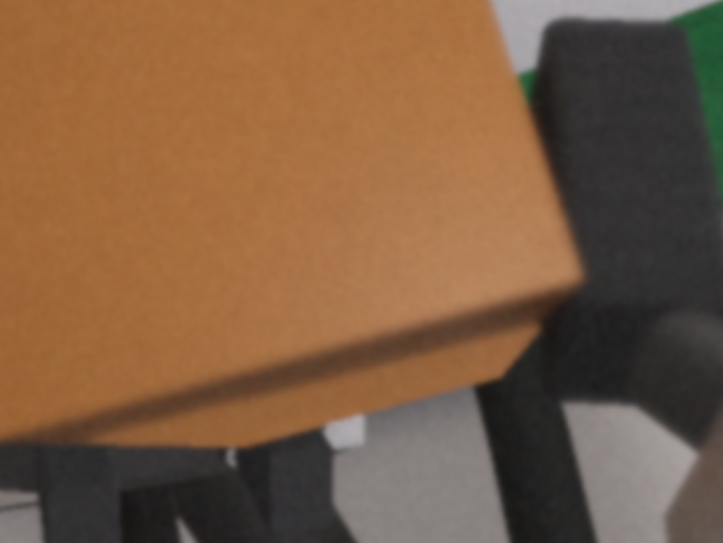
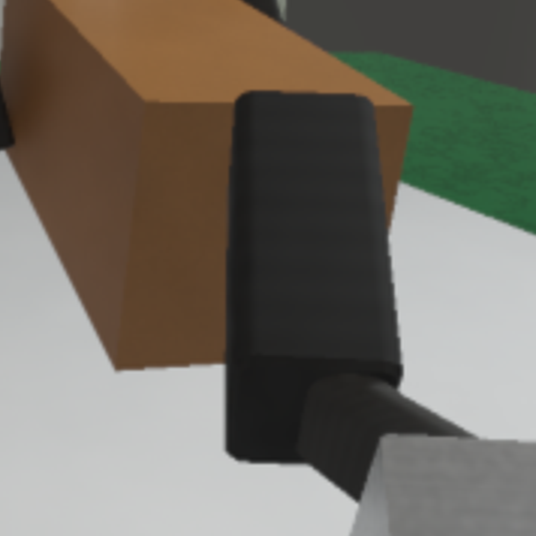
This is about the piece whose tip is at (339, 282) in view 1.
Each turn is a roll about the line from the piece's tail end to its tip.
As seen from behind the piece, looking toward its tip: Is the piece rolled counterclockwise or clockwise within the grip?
counterclockwise
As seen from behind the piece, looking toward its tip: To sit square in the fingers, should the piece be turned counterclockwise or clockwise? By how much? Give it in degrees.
17 degrees clockwise
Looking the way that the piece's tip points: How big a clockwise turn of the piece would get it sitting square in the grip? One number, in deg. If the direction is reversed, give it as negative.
17
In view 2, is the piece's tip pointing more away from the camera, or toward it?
toward
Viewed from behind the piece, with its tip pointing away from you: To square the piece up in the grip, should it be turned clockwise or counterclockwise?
clockwise
